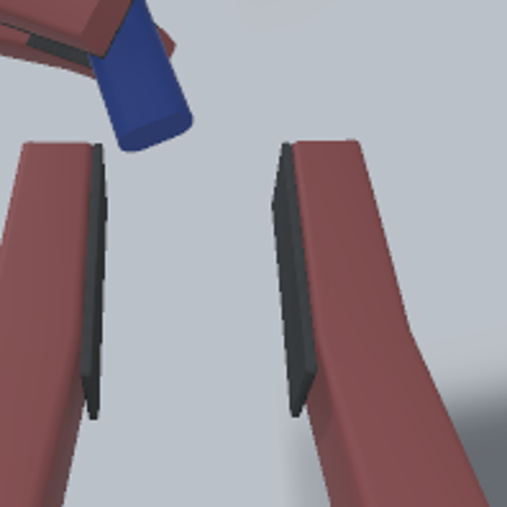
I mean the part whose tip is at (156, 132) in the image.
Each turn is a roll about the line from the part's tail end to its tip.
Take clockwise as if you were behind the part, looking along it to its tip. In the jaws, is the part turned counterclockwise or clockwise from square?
Counterclockwise

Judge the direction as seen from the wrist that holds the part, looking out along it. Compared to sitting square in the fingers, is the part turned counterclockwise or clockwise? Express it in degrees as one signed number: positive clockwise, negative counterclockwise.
-14

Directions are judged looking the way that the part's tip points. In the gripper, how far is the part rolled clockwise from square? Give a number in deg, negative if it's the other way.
-14

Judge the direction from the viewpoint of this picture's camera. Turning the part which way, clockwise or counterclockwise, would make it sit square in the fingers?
Counterclockwise
